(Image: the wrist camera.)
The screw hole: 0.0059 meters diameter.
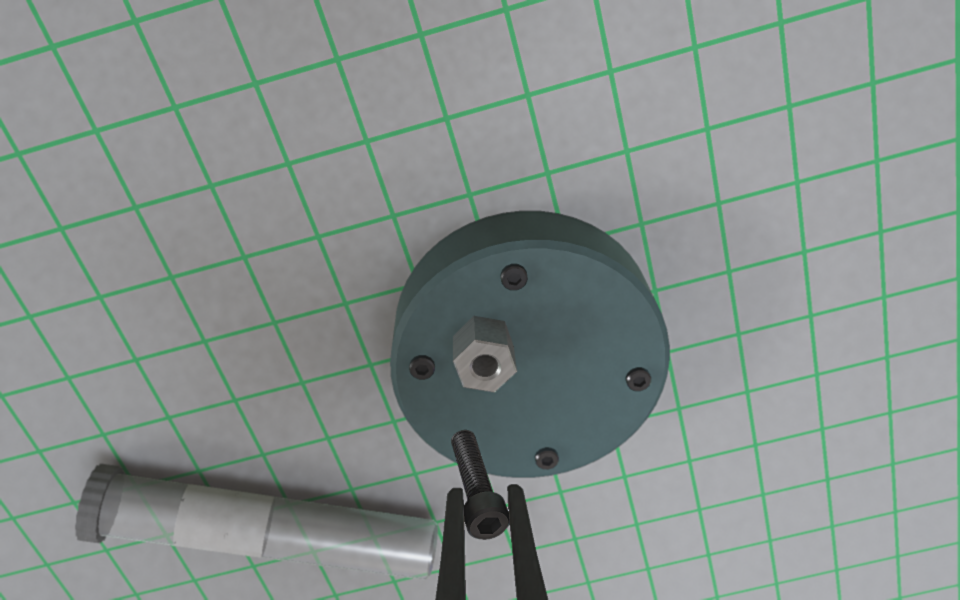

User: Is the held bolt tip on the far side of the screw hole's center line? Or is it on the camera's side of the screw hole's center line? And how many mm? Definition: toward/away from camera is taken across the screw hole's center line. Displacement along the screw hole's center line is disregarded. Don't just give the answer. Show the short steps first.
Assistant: Tip at (463, 438), screw hole at (485, 367)
Gap along the axis ≈ 25.1 mm
Pushed straight in, it lands at (461, 369)
Its miss has a component of 0.5 px away from the camera
Scale that way ≈ 3.81 px/mm
Offset = 0.5 / 3.81 = 0.1 mm
So: Far side, 0.1 mm
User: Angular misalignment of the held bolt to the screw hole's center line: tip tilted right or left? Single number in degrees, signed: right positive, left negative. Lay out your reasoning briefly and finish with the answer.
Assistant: Tip at (463, 438)
20 mm back along its center line: (485, 514)
If it were straight, that would be at (464, 510)
The difference has a component of 21.0 px right
At about 5.78 px/mm, that's 21.0 / 5.78 = 3.6 mm
Its back end leans asin(3.6 / 20) = 10° that way, so its tip points left
So: -10
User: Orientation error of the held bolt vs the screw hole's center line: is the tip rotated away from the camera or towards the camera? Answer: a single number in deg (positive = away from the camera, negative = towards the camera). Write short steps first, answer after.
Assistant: Tip at (463, 438)
20 mm back along its center line: (485, 514)
If it were straight, that would be at (464, 510)
The difference has a component of 6.9 px away from the camera
At about 4.42 px/mm, that's 6.9 / 4.42 = 1.6 mm
Its back end leans asin(1.6 / 20) = 5° that way, so its tip points towards the camera
So: -5
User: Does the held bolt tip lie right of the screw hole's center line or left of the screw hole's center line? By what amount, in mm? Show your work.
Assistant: Tip at (463, 438), screw hole at (485, 367)
Gap along the axis ≈ 25.1 mm
Pushed straight in, it lands at (461, 369)
Its miss has a component of 23.7 px left
Scale that way ≈ 4.5 px/mm
Offset = 23.7 / 4.5 = 5.3 mm
So: Left, 5.3 mm
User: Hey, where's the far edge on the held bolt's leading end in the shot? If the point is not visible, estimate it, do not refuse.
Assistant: (463, 448)
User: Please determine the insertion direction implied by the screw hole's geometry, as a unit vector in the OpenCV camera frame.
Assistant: [-0.04, -0.46, 0.89]
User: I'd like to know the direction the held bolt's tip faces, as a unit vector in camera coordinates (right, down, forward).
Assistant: [-0.22, -0.51, 0.83]
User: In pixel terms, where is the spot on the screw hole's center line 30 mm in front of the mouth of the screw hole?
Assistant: (491, 452)
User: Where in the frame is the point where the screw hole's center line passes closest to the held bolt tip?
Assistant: (490, 436)
